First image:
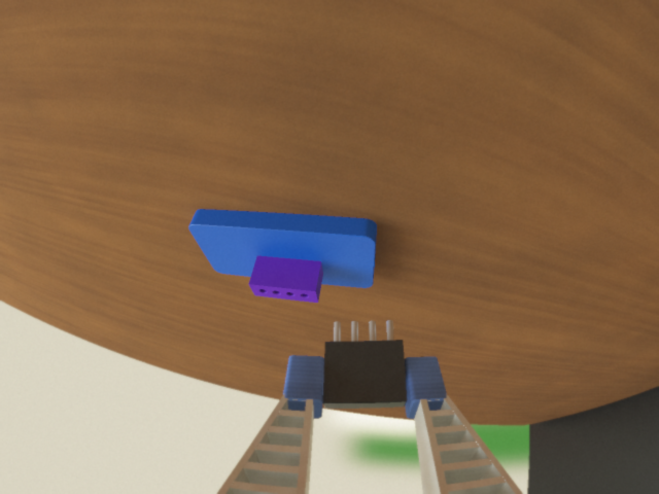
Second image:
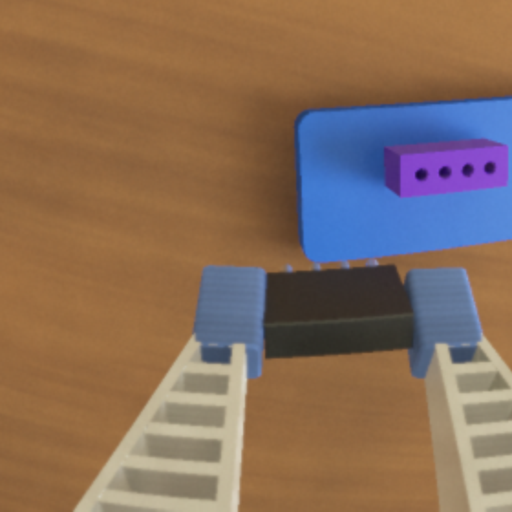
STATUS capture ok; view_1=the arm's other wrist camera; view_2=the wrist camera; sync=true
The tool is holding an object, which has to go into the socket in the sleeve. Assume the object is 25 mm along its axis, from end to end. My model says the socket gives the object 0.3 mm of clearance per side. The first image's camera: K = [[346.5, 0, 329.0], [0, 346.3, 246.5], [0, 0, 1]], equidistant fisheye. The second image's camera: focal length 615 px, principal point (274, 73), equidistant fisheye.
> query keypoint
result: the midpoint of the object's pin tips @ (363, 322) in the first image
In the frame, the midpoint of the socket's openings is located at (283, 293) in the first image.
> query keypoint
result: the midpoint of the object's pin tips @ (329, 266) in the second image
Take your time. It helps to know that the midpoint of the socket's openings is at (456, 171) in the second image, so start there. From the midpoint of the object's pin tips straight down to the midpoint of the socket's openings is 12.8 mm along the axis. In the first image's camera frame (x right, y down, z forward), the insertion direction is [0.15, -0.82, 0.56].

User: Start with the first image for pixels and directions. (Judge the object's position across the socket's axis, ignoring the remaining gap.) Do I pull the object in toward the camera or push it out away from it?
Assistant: Push it out away from the camera, 17.4 mm.
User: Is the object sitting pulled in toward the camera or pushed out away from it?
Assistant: Pulled in toward the camera, 17.4 mm.
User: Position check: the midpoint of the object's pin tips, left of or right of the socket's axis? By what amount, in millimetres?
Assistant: 26.7 mm right
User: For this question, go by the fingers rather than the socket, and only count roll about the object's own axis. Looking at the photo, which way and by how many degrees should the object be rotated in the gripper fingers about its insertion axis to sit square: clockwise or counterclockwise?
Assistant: clockwise, 5°
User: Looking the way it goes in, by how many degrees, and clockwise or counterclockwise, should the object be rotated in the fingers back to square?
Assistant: It should be rotated 5° clockwise back to square.
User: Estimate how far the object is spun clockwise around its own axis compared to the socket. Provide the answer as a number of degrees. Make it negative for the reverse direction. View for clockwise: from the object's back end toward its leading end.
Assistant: -1
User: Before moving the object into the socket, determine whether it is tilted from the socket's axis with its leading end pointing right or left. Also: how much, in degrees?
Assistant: 6° left
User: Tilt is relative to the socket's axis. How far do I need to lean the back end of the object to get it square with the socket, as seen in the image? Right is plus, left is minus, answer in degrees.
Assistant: -6°
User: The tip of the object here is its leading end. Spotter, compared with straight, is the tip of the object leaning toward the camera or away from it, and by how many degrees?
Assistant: Away from the camera, 6°
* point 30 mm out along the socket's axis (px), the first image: (264, 375)
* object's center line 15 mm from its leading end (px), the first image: (364, 370)
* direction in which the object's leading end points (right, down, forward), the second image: [0.02, -0.12, 0.99]
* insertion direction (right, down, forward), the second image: [-0.09, -0.03, 1.00]
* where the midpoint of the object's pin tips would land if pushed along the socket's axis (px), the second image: (317, 245)
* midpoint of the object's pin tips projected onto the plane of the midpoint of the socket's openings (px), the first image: (367, 284)
